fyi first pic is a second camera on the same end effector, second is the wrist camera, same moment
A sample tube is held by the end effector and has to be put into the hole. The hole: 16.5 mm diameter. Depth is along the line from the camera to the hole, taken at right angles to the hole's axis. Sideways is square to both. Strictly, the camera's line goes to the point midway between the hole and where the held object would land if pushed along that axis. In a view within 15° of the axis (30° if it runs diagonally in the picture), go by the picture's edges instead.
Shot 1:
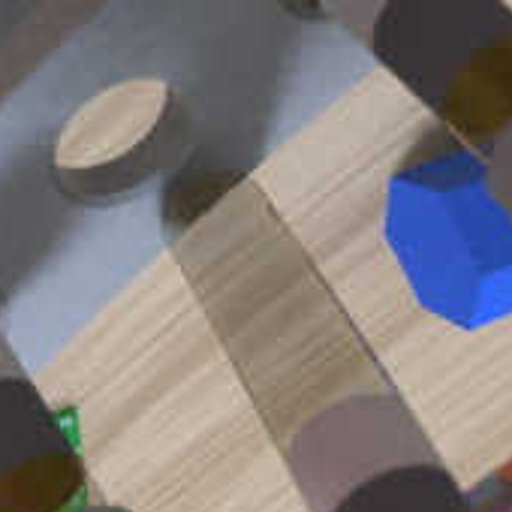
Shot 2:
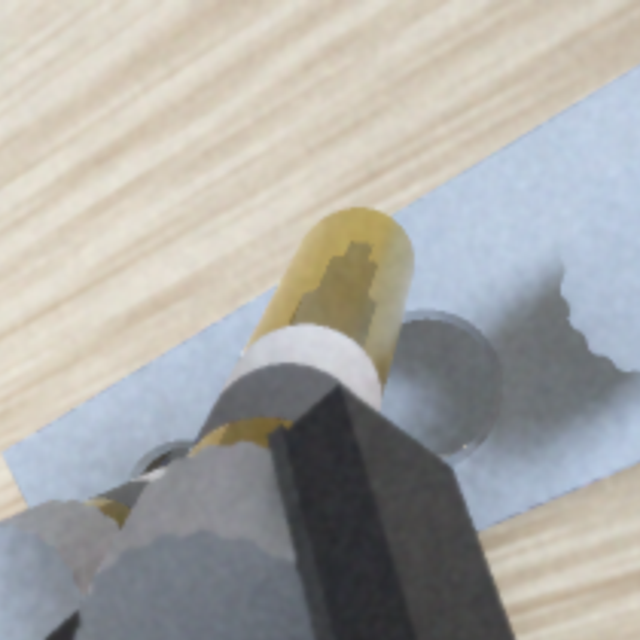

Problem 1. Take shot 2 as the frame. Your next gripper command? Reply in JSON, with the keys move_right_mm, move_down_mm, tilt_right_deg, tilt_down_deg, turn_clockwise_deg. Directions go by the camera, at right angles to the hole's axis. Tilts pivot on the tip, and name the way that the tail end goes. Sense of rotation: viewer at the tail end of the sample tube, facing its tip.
{"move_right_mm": 8.2, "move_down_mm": 13.8, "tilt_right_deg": -10, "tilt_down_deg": -12, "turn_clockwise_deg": 0}
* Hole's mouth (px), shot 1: (128, 144)
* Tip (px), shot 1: (212, 212)
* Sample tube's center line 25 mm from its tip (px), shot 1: (285, 331)
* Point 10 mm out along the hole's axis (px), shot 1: (171, 195)
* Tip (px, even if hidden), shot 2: (354, 266)
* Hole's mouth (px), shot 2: (417, 394)
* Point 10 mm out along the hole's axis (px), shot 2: (396, 405)
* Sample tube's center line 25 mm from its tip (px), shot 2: (327, 336)
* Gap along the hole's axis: 2.9 mm
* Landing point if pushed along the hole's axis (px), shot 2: (360, 265)
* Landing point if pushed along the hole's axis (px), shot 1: (200, 199)
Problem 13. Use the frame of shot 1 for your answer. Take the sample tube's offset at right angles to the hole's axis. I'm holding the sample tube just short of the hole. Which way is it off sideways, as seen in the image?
Right.
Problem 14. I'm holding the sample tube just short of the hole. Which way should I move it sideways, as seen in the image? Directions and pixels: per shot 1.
Left.
